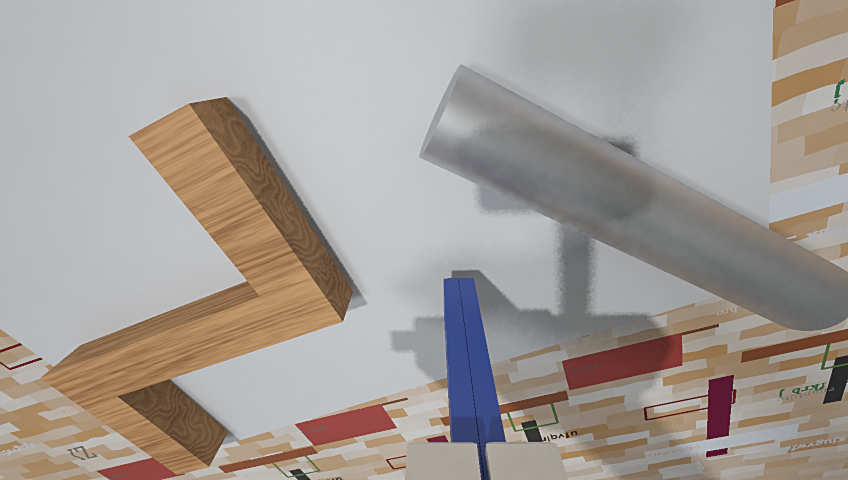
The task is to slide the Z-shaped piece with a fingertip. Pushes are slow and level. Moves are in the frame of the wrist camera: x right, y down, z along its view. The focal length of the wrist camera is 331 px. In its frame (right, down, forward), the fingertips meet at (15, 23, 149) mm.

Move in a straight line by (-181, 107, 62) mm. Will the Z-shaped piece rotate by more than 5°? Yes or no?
Yes

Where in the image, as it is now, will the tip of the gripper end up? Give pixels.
(163, 442)

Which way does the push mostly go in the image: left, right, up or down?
left

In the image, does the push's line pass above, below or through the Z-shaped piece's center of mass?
Below it
